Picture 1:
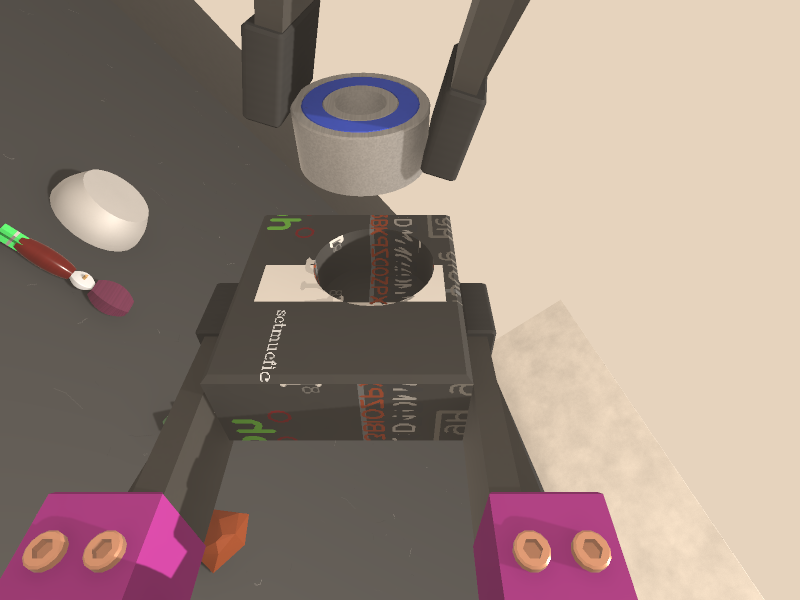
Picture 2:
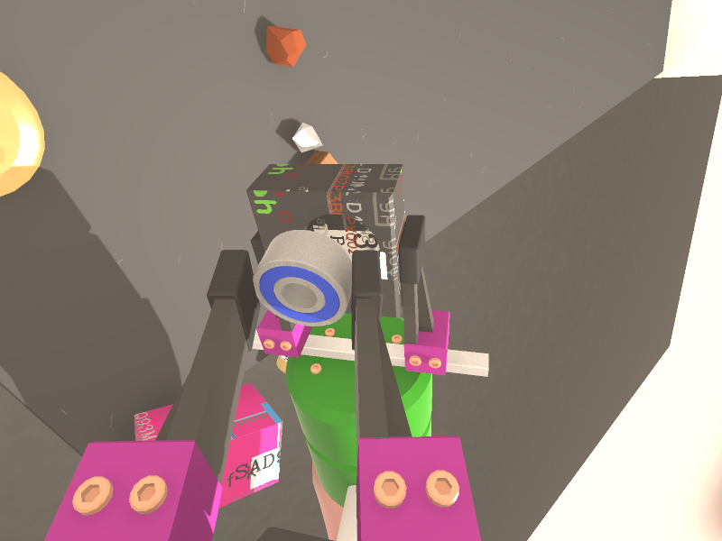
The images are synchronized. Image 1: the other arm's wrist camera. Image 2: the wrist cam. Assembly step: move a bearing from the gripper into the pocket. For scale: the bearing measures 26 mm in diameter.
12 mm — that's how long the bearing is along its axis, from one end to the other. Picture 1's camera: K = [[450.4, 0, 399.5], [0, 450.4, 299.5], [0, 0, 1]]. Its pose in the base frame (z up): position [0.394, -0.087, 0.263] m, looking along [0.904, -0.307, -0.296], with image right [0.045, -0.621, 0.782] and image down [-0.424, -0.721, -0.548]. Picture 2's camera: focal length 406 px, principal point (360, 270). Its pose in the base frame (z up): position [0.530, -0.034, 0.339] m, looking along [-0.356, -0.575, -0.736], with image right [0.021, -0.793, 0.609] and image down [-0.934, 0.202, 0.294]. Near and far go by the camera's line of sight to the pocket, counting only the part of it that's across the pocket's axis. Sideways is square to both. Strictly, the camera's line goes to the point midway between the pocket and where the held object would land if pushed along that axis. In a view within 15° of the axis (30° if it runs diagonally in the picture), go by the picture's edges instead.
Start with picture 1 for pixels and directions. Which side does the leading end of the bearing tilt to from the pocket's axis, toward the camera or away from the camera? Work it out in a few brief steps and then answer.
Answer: If it were straight, the bearing would be seen about 64° from end-on
It's seen about 58° from end-on
Its back end leans 64 - 58 = 6° toward the camera, so its leading end points away from the camera
Answer: away

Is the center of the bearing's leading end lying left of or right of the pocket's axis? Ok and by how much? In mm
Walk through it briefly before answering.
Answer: Leading end at (363, 157), pocket at (374, 263)
Gap along the axis ≈ 20.7 mm
Pushed straight in, it lands at (368, 239)
Its miss has a component of 4.1 px left
Scale that way ≈ 4.35 px/mm
Offset = 4.1 / 4.35 = 0.9 mm
Answer: left, 0.9 mm

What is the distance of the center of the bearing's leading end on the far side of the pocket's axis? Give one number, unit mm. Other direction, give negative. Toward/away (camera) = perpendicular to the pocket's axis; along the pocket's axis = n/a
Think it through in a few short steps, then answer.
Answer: Picture 1: leading end at (363, 157), pocket at (374, 263)
Picture 2: leading end at (311, 265), pocket at (340, 248)
Let g be the gap along the axis, d the offset away from picture 1's camera, and s the offset to the right in picture 1
s ≈ -0.9 mm
In picture 1 it looks 21.7 mm out along the axis: 0.77 g + 0.63 d = 21.7
In picture 2 it looks 7.7 mm out along the axis: 0.64 g - 0.66 d - 0.4 s = 7.7
Solving: g = 20.8 mm, d = 9.0 mm
Answer: 9.0

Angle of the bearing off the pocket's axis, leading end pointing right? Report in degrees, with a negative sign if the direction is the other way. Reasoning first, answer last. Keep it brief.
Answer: Leading end at (363, 157)
10 mm back along its center line: (361, 110)
If it were straight, that would be at (360, 108)
The difference has a component of 0.3 px right
At about 5.29 px/mm, that's 0.3 / 5.29 = 0.1 mm
Its back end leans asin(0.1 / 10) = 1° that way, so its leading end points left
Answer: -1

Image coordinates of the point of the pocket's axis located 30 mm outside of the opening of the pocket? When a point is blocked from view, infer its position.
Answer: (367, 132)

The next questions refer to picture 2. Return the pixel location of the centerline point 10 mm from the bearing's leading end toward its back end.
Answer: (301, 291)

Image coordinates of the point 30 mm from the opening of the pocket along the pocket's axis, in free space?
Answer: (312, 312)

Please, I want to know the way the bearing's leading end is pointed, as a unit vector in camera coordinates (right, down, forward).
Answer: [0.20, -0.70, 0.69]

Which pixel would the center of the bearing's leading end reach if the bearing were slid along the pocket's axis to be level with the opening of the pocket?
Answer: (331, 225)
